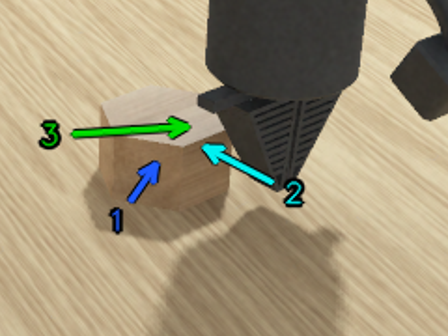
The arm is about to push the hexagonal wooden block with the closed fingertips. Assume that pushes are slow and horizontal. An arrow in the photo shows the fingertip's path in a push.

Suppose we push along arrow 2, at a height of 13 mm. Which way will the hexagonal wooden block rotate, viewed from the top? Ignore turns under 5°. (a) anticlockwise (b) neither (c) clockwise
a

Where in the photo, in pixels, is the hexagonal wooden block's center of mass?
[164, 146]

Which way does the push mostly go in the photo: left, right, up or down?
left

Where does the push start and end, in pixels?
From [271, 181] to [206, 147]
